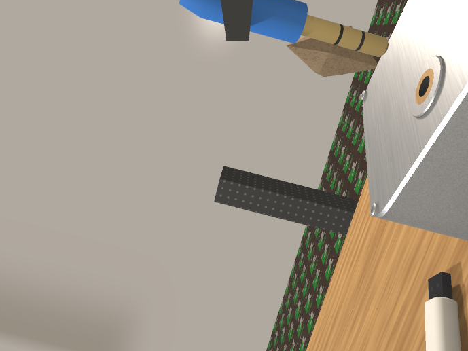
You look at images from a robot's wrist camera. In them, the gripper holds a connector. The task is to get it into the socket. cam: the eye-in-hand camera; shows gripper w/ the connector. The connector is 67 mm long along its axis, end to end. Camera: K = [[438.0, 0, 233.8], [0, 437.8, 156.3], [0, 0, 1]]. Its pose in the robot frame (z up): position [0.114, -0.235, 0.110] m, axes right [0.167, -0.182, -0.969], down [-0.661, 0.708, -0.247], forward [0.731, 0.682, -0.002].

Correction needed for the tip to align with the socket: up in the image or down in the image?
down

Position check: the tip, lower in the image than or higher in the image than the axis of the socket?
higher

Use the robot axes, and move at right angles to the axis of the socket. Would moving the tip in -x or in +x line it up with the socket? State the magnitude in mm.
-x, 5.9 mm

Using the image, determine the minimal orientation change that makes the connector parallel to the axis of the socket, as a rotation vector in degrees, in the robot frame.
[-7, 11, 0]

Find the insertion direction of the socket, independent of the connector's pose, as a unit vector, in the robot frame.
[0.00, 0.00, -1.00]

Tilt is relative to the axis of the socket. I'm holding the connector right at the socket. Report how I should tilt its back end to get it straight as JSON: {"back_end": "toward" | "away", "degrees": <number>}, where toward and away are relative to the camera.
{"back_end": "away", "degrees": 13.0}

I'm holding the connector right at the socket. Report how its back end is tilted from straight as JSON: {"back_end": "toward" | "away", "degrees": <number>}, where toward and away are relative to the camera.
{"back_end": "toward", "degrees": 13.0}

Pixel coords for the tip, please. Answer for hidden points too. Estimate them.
[384, 48]

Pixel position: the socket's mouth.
[424, 86]

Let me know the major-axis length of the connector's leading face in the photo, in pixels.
14 px

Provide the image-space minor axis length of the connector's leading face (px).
6 px

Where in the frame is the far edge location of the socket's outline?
[420, 85]

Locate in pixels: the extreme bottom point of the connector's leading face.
[382, 54]

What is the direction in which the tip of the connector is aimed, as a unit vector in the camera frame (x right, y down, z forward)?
[0.95, 0.20, 0.22]

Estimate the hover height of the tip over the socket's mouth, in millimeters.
15.6 mm

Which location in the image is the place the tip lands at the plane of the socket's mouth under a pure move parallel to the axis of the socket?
[431, 60]
